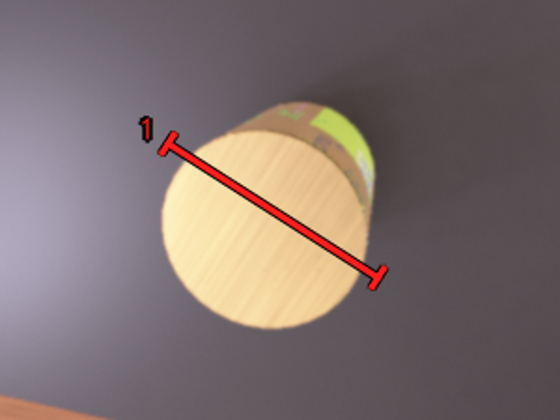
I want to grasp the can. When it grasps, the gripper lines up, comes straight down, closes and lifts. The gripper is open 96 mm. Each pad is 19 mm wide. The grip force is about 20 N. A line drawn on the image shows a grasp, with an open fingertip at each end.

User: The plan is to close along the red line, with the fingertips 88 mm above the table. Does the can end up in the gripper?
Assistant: Yes
